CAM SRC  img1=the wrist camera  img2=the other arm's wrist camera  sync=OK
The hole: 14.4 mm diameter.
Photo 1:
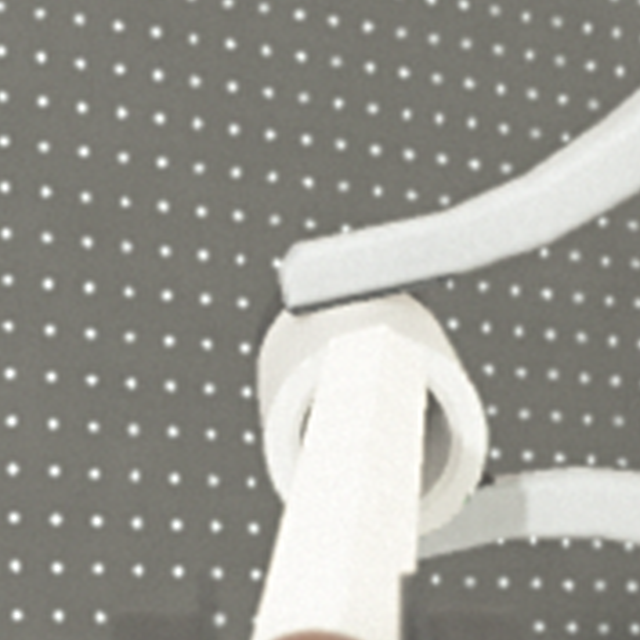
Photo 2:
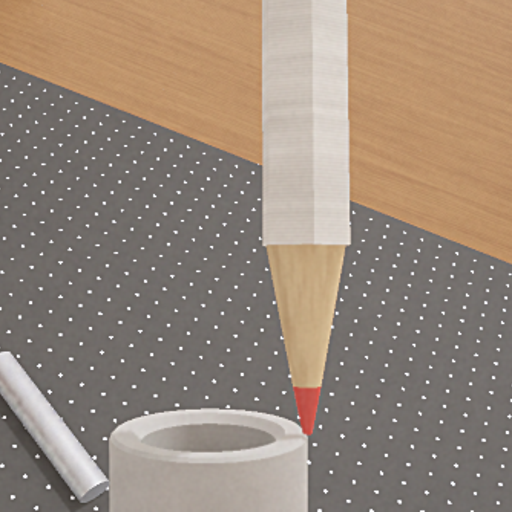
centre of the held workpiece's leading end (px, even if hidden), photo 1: [378, 334]
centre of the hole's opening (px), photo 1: [376, 443]
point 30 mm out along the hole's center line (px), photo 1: [401, 522]
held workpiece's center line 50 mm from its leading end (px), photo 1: [357, 462]
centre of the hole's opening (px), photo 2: [208, 431]
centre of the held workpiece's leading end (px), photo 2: [307, 433]
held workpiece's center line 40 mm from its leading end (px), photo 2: [304, 60]
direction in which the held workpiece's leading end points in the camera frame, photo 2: [0.00, 0.99, -0.13]
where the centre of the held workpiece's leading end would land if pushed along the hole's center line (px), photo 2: [307, 435]
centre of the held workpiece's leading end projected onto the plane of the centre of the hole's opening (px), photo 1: [378, 334]

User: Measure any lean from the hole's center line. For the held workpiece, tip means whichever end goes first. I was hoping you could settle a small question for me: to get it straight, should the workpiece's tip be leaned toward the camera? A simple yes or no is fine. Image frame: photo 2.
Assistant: No

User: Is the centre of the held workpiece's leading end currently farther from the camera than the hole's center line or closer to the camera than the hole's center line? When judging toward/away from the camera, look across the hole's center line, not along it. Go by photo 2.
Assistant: closer

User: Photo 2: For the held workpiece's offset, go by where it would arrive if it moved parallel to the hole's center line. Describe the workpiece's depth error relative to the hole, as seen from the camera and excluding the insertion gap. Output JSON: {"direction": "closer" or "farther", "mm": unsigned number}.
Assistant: {"direction": "closer", "mm": 1.6}
